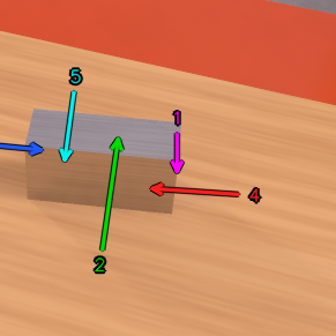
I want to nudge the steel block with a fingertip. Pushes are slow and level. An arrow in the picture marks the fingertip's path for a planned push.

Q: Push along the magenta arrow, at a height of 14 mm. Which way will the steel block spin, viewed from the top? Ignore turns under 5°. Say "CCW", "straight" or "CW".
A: CW
